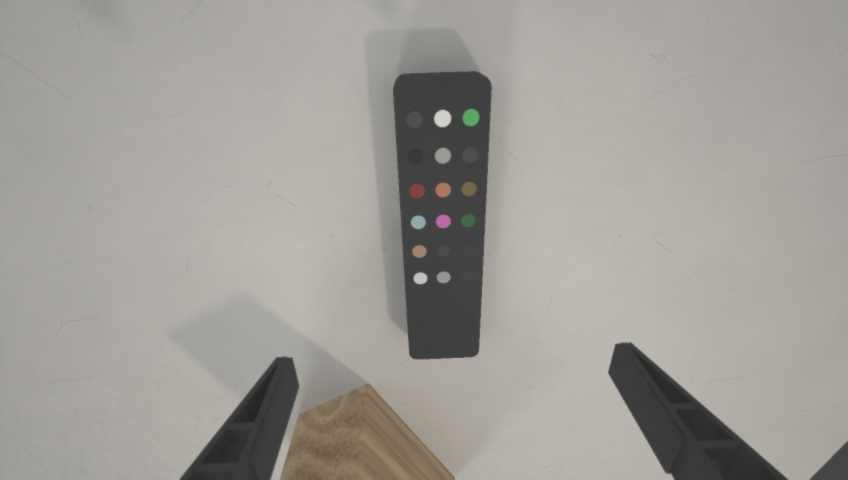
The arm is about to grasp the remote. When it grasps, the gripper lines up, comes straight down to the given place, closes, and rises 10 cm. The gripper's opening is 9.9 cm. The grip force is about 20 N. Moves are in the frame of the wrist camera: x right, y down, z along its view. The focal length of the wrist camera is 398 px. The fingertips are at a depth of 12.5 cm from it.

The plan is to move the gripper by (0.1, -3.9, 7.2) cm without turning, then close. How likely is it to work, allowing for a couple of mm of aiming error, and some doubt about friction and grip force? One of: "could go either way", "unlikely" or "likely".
could go either way

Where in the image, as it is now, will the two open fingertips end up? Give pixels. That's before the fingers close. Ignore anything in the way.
(346, 244) and (545, 236)

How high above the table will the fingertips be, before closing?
1.5 cm

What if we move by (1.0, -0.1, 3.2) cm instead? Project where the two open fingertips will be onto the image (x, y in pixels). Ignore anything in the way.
(348, 341) and (598, 330)

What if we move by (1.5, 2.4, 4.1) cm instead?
(363, 395) and (599, 385)
